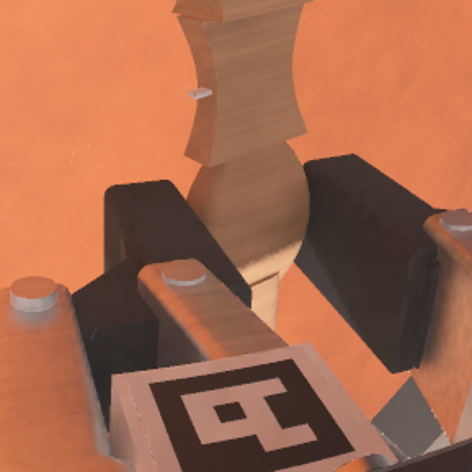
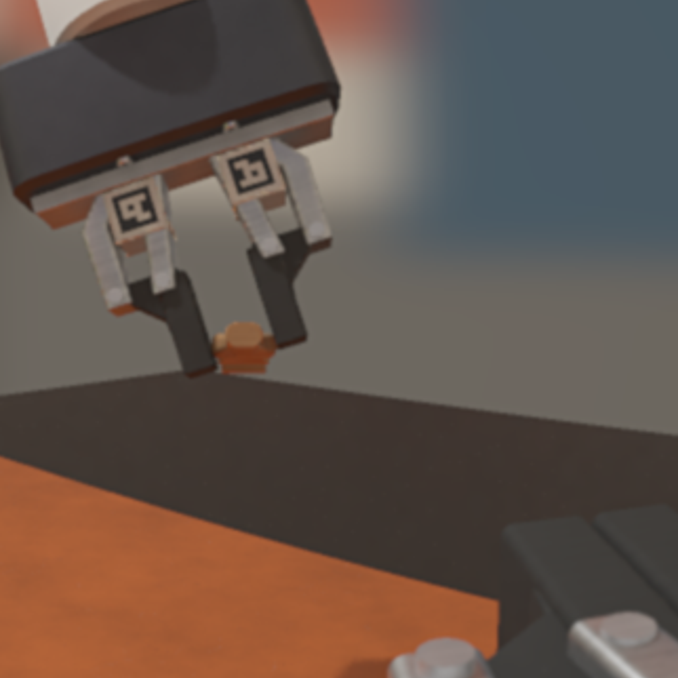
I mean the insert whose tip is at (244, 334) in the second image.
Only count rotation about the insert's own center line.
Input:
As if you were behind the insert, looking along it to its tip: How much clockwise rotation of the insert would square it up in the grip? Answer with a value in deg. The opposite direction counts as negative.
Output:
+17.9
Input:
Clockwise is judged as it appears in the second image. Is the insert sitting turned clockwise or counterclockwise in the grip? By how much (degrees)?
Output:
Clockwise, 17.9 degrees
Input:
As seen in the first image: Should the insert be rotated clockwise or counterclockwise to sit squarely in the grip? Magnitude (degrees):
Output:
Clockwise, 17.9 degrees
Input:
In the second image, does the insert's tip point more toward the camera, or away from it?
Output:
Toward
